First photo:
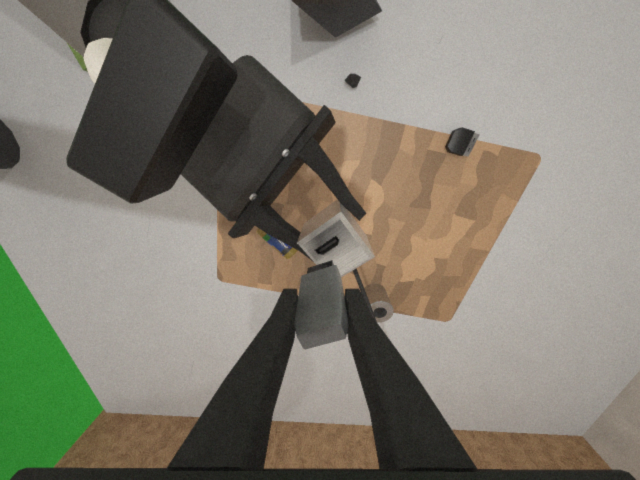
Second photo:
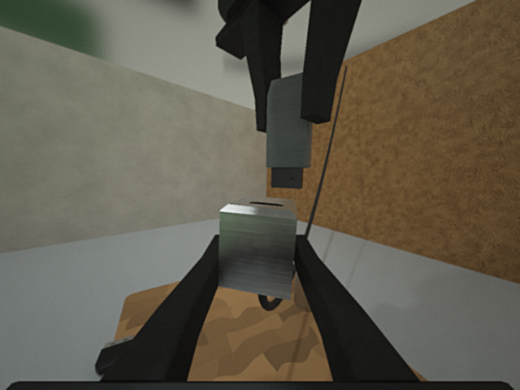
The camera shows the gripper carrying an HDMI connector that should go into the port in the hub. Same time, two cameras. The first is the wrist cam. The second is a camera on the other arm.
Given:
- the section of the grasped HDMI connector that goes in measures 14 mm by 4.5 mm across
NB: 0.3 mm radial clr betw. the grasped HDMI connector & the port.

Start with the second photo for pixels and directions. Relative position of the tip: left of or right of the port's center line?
Right
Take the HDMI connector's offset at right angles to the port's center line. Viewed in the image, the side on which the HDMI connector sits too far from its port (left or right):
Right
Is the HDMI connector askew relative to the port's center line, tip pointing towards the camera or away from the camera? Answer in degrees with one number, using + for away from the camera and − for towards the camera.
-2
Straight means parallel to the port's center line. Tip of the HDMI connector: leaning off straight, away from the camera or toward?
Toward
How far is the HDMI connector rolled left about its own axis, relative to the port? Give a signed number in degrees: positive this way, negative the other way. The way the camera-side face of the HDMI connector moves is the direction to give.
17
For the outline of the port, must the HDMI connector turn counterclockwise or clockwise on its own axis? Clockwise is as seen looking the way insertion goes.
Counterclockwise
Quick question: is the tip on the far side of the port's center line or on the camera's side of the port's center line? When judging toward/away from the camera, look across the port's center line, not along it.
Far side
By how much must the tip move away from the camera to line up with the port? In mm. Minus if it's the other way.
-4.4
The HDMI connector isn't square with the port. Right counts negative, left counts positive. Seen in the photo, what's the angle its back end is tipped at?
2°
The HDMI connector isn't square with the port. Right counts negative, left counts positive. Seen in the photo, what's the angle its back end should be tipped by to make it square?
-2°
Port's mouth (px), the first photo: (327, 246)
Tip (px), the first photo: (321, 267)
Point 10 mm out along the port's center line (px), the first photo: (327, 254)
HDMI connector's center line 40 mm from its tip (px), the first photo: (321, 323)
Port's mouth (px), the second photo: (266, 203)
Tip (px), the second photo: (287, 187)
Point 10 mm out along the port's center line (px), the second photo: (267, 181)
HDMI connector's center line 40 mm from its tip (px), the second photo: (290, 95)
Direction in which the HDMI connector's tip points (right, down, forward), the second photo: [-0.02, 0.99, 0.10]
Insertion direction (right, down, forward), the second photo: [-0.06, 0.99, 0.14]
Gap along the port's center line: 7.2 mm
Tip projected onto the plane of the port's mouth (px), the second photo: (285, 203)
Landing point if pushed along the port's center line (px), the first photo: (321, 260)
